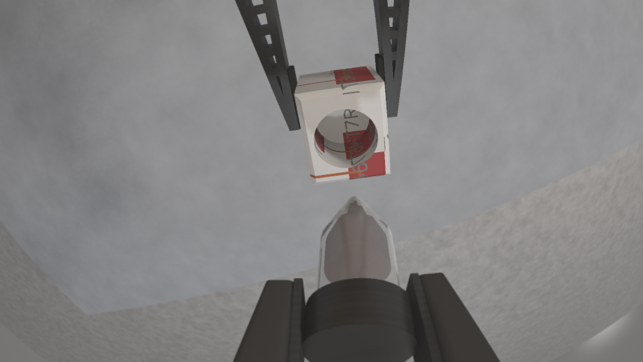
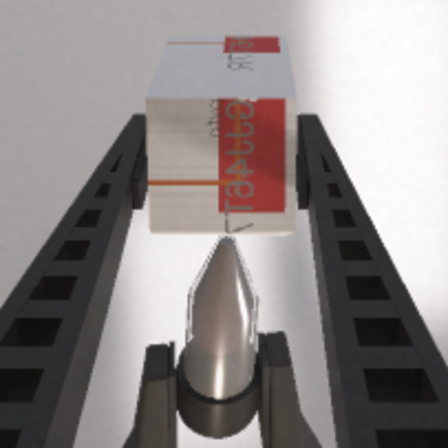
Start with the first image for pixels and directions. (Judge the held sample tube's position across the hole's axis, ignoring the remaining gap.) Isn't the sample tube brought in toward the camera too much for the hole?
No
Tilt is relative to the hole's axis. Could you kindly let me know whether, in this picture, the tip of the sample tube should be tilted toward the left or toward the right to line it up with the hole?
The tip should be tilted toward the left.
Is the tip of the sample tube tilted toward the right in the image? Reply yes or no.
yes
